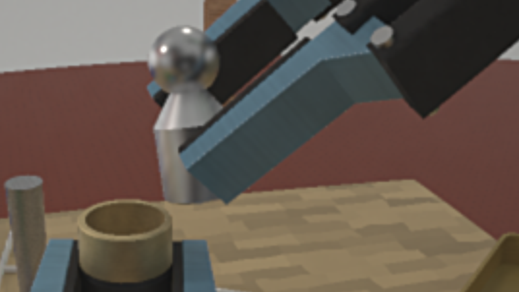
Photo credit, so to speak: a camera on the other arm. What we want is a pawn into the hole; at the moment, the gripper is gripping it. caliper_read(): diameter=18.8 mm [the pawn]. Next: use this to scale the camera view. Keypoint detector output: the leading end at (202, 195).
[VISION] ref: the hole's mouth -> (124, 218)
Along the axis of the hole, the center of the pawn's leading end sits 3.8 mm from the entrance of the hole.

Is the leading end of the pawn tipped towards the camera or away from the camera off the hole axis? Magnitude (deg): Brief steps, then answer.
If it were straight, the pawn would be seen about 67° from end-on
It's seen about 78° from end-on
Its rear end leans 78 - 67 = 11° away from the camera, so its leading end points towards the camera
Final answer: Towards, 11 degrees

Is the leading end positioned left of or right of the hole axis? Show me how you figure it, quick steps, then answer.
Leading end at (202, 195), hole at (124, 218)
Gap along the axis ≈ 3.8 mm
Pushed straight in, it lands at (202, 209)
Its miss has a component of 77.4 px right
Scale that way ≈ 4.15 px/mm
Offset = 77.4 / 4.15 = 18.7 mm
Final answer: Right

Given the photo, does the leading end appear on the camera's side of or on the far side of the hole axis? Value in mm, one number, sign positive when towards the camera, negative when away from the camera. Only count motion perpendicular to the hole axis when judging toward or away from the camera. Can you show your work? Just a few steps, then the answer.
Leading end at (202, 195), hole at (124, 218)
Gap along the axis ≈ 3.8 mm
Pushed straight in, it lands at (202, 209)
Its miss has a component of 8.7 px away from the camera
Scale that way ≈ 1.72 px/mm
Offset = 8.7 / 1.72 = 5.1 mm
Final answer: -5.1

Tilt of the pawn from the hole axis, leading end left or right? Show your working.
Leading end at (202, 195)
30 mm back along its center line: (185, 72)
If it were straight, that would be at (206, 74)
The difference has a component of 19.3 px left
At about 4.34 px/mm, that's 19.3 / 4.34 = 4.4 mm
Its rear end leans asin(4.4 / 30) = 8° that way, so its leading end points right
Final answer: Right
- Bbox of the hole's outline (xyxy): [85, 202, 165, 235]
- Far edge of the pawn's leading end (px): (201, 188)
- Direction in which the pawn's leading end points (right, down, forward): [0.15, 0.94, 0.30]
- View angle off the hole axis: 65 degrees
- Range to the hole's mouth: 16.1 cm
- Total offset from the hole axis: 19.4 mm
